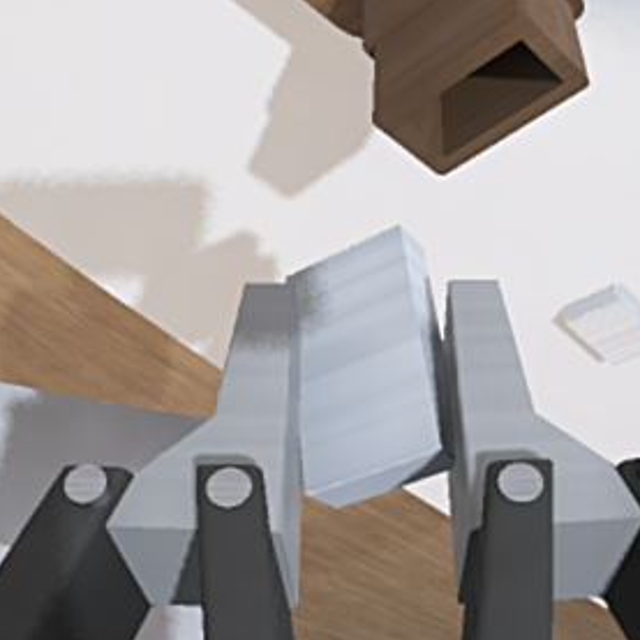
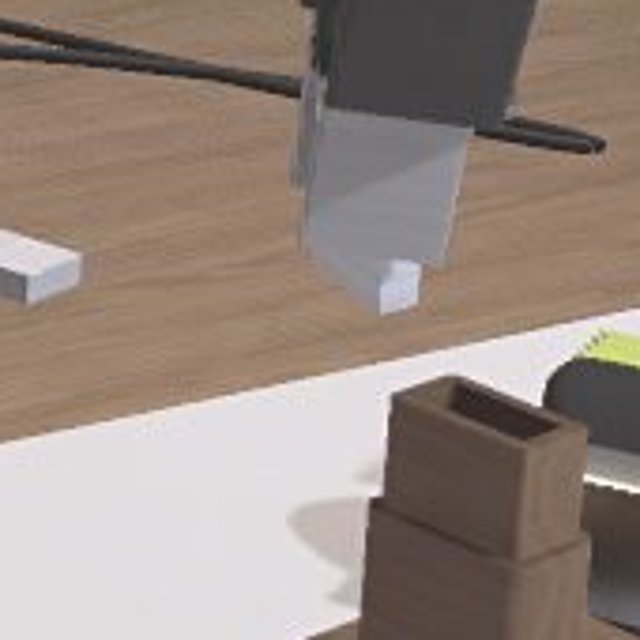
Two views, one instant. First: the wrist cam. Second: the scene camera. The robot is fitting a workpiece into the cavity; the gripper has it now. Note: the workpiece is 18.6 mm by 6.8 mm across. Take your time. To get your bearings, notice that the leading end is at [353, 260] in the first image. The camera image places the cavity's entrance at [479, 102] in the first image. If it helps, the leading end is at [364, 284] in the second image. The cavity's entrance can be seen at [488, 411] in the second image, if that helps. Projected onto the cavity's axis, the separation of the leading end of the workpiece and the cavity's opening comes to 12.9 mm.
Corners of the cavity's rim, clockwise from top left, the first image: [397, 122], [520, 38], [564, 82], [443, 158]
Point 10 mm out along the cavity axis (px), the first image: [484, 153]
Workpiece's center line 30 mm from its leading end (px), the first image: [382, 458]
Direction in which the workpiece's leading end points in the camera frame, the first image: [-0.14, -0.79, 0.59]
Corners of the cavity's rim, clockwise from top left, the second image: [413, 396], [455, 382], [565, 426], [523, 441]
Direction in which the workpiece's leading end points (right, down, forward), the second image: [0.01, 0.91, 0.42]
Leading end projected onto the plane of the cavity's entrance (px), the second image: [358, 363]
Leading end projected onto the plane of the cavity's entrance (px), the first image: [356, 193]

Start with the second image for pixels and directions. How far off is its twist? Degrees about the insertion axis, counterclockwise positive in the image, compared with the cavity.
-13

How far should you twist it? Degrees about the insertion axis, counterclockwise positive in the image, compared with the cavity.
+13

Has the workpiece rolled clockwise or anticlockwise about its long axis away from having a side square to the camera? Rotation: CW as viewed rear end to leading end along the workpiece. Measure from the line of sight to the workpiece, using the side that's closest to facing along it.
Anticlockwise

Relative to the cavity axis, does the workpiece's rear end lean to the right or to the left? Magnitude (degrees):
Left, 2 degrees

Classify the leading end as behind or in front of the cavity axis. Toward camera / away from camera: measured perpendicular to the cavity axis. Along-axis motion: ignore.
Behind

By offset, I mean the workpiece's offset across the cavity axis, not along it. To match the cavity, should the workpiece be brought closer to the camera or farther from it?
Closer

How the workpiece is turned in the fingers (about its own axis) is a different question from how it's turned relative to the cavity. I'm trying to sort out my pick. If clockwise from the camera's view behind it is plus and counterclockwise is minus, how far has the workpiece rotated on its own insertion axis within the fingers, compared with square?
-30°

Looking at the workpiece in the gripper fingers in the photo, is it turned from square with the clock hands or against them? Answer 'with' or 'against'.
against

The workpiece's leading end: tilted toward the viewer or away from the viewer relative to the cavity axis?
Away

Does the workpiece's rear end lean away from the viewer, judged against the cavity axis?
No

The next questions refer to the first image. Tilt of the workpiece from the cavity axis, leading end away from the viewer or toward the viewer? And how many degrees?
Toward, 3 degrees
